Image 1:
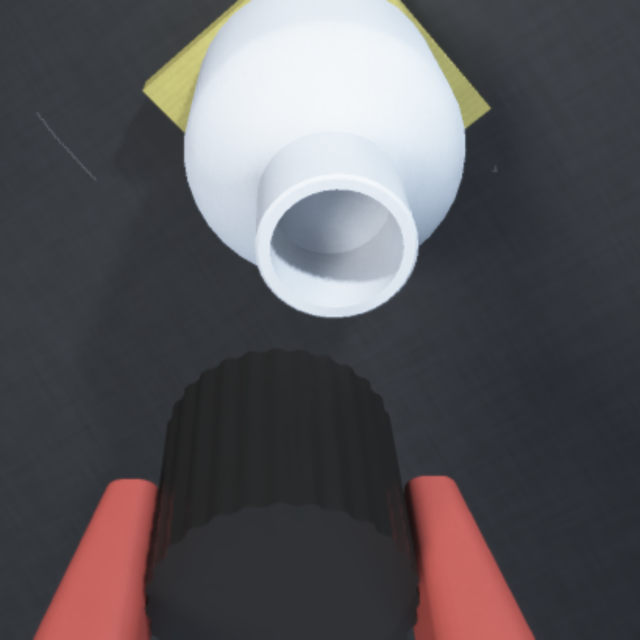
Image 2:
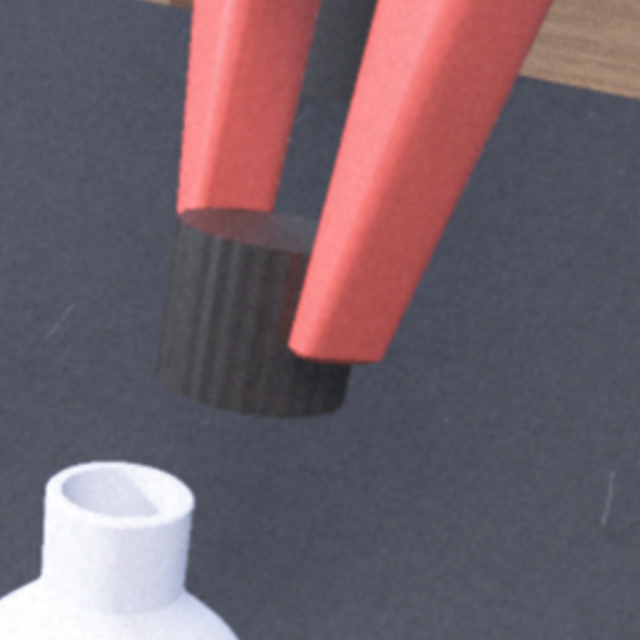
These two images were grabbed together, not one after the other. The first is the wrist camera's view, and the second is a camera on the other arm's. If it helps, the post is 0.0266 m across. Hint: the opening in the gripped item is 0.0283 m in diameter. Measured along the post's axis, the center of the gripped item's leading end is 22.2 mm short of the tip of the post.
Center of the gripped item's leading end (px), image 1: (279, 439)
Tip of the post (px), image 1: (336, 249)
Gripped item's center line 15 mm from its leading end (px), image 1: (281, 526)
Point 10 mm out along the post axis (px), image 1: (341, 283)
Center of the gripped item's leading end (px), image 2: (249, 384)
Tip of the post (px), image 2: (120, 491)
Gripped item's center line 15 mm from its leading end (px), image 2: (264, 298)
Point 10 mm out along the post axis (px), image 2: (124, 440)
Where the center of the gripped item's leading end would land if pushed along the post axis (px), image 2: (234, 501)
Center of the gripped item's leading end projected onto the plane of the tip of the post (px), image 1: (278, 345)
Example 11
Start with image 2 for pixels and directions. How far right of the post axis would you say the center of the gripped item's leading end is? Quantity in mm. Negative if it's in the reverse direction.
20.7
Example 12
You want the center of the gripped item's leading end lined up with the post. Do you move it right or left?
Left
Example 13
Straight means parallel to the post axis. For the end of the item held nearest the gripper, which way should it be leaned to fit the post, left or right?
left
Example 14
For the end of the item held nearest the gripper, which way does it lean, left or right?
right
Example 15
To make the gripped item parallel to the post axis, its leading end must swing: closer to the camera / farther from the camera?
Farther
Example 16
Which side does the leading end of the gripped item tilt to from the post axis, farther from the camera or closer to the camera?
Closer
